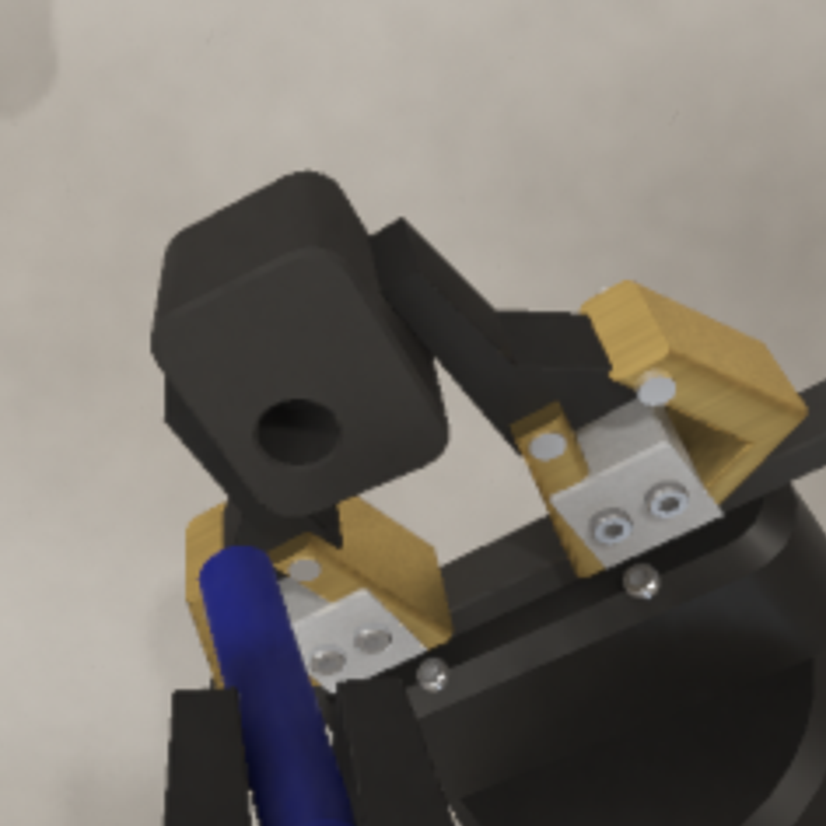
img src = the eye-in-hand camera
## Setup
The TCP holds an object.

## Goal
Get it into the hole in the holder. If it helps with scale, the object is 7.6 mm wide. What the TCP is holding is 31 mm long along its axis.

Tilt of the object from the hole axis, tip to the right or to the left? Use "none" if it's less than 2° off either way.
left
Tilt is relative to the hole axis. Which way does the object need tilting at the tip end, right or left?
Right
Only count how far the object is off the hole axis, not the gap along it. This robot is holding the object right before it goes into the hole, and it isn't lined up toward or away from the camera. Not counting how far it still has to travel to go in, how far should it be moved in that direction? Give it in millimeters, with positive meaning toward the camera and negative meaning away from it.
-4.1 mm
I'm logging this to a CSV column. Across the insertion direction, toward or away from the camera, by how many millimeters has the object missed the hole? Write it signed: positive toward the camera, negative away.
4.1
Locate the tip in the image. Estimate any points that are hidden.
(235, 572)
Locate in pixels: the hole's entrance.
(298, 435)
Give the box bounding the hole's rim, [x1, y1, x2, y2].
[257, 402, 339, 467]
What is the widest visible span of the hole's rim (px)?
82 px
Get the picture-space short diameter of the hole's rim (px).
65 px
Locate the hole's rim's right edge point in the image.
(339, 435)
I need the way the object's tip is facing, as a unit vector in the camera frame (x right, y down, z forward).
[-0.16, -0.49, 0.86]
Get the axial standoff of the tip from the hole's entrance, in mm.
28.0 mm
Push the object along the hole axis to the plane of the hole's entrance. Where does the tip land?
(240, 408)
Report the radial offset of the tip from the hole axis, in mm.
8.1 mm
